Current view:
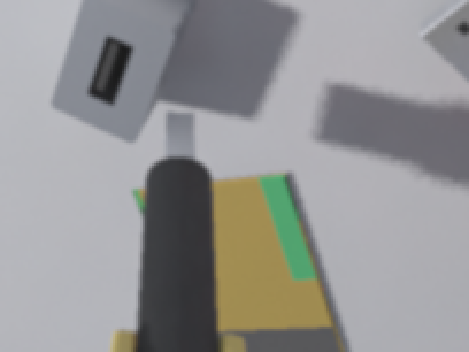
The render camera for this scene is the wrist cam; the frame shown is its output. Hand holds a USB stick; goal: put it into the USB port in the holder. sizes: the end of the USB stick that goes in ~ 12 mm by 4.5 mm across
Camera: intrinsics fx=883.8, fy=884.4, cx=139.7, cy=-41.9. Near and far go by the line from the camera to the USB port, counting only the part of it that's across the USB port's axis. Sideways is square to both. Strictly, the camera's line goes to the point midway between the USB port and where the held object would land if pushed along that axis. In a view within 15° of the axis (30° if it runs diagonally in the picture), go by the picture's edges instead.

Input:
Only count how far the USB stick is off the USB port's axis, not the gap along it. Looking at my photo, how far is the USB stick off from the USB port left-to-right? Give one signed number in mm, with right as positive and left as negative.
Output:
+15 mm
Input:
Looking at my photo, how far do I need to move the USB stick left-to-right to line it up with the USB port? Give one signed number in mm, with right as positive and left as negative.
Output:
-15 mm
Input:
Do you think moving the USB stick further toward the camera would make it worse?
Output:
No
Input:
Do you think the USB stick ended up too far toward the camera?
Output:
No
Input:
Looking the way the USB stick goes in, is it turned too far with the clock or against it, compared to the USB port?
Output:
Against it
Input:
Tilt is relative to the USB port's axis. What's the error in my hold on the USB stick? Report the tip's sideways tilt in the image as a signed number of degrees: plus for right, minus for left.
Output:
-16°
